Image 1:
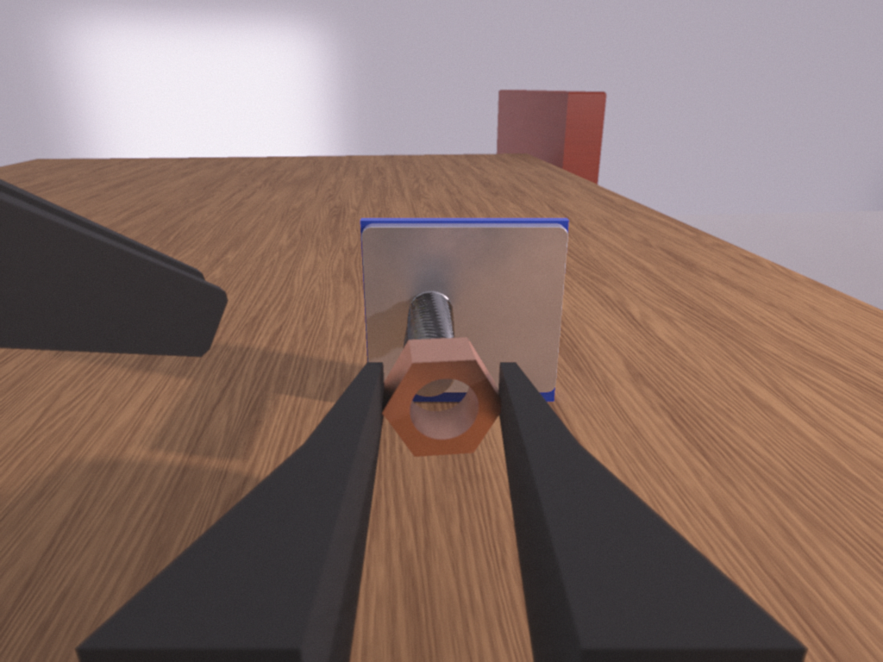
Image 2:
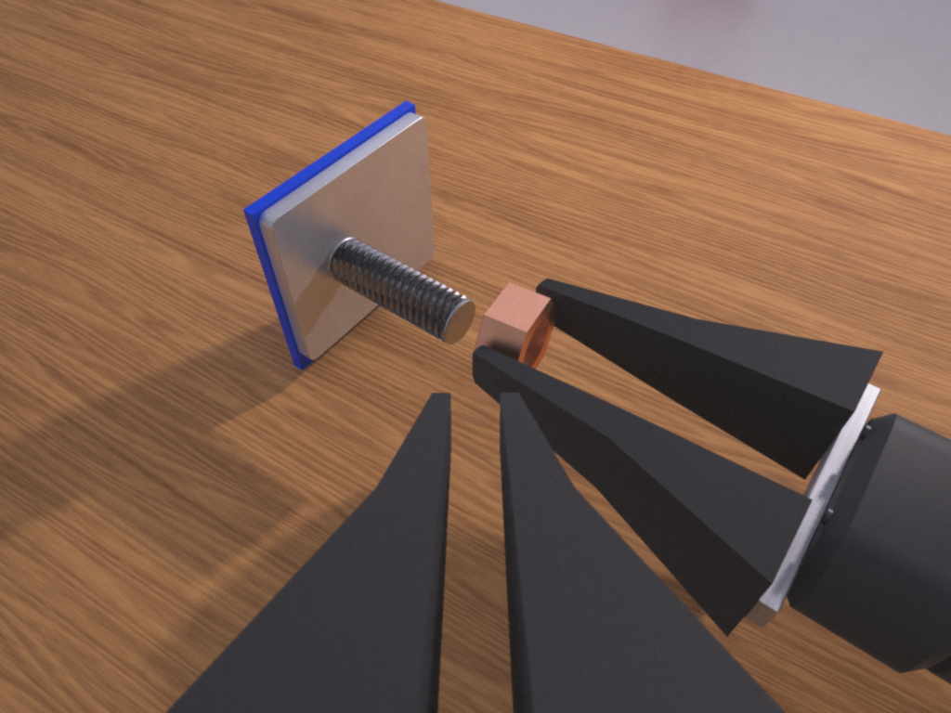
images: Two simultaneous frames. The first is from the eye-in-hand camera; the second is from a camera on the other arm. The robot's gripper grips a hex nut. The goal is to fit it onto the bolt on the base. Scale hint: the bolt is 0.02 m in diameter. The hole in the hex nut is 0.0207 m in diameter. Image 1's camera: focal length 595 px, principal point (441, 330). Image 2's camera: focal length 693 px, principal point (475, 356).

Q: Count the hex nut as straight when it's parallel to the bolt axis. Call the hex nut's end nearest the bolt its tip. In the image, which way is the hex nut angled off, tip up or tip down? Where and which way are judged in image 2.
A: Tip down
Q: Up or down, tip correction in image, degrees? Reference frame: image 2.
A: Up 5°
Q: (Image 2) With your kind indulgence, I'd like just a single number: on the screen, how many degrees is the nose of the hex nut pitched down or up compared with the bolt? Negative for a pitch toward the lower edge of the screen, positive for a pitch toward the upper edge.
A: -5°
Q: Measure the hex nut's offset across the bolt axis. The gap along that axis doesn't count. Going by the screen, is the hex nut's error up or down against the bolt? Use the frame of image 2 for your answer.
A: The error is up on the screen.
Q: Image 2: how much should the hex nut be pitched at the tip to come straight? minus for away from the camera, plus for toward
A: -4°
